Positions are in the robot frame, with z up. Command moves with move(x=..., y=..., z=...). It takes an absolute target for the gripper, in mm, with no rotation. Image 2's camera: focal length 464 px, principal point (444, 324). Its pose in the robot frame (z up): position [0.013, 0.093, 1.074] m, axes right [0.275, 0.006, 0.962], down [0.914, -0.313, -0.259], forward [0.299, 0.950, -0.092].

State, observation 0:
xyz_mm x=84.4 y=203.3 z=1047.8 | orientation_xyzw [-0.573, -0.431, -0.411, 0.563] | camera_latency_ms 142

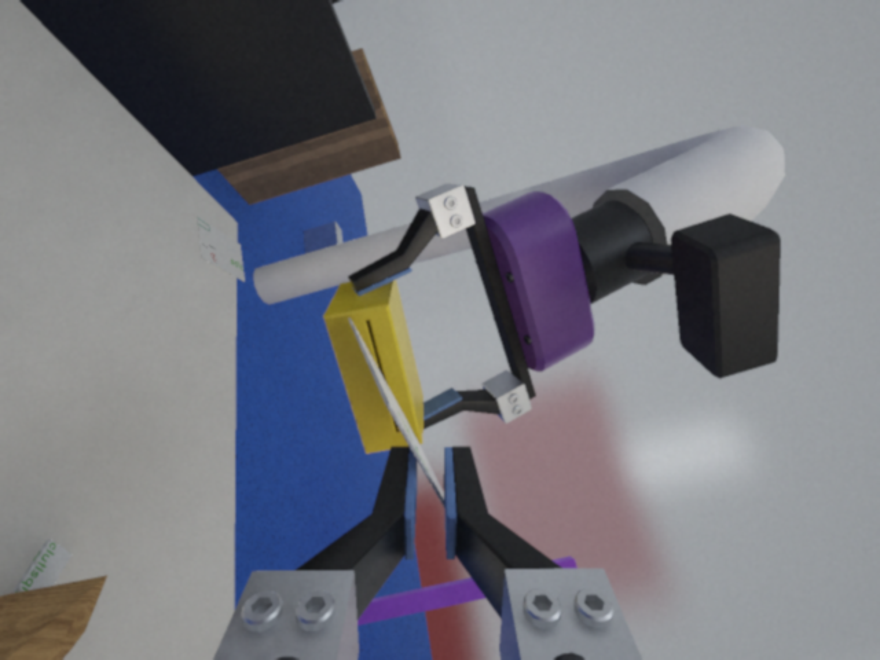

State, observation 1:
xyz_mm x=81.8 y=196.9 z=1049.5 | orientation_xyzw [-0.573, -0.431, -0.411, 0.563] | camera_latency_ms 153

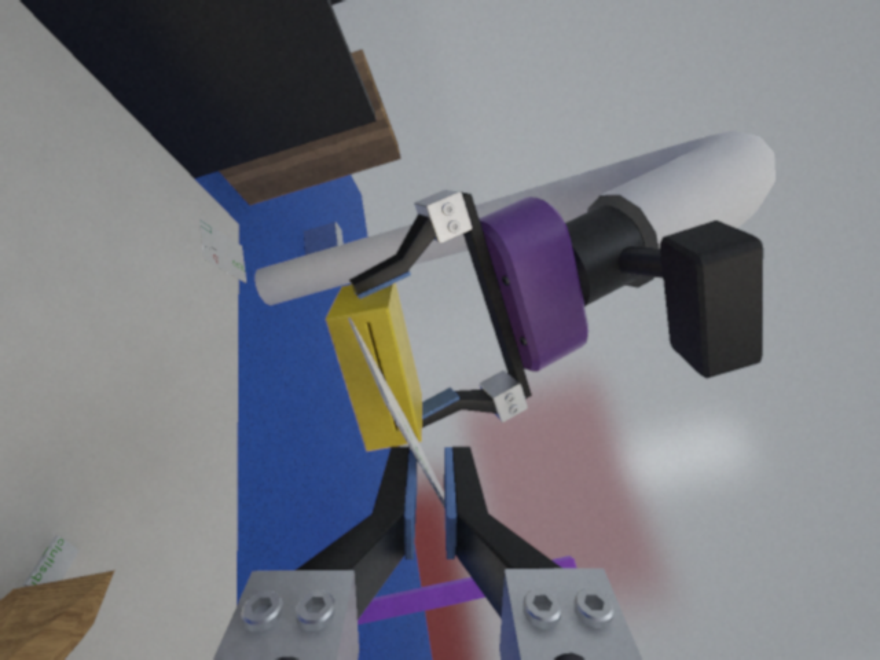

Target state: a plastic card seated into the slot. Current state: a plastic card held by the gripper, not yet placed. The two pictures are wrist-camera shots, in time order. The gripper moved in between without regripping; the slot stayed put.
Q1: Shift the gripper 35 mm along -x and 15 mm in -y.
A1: move(x=46.8, y=181.9, z=1049.5)
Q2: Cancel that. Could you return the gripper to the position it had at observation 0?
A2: move(x=84.4, y=203.3, z=1047.8)
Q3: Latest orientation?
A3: [-0.573, -0.431, -0.411, 0.563]
